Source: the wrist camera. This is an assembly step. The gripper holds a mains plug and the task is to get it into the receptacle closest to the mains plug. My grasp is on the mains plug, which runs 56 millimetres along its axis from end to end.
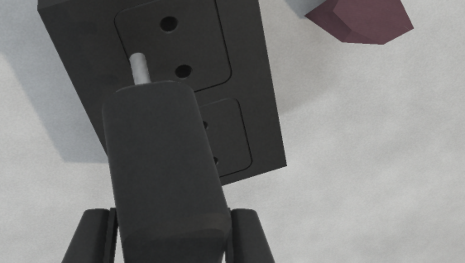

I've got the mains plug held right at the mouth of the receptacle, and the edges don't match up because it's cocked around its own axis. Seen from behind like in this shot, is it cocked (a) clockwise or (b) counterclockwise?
a
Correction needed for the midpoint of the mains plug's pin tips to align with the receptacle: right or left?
right
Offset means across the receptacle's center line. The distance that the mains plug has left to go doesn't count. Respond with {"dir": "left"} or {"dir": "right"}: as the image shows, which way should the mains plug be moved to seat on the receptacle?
{"dir": "right"}
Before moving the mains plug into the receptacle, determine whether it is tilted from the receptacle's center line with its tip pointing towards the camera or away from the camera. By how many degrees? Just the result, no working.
towards, 14 degrees
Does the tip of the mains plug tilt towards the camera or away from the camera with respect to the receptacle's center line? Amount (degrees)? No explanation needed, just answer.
towards, 14 degrees
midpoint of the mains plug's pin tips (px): (137, 77)
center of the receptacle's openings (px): (176, 49)
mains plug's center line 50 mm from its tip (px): (172, 238)
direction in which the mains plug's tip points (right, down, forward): [-0.23, -0.75, 0.62]
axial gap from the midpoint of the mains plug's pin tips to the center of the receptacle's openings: 9.7 mm
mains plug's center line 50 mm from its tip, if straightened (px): (163, 212)
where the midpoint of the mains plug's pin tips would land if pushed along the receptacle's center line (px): (134, 58)
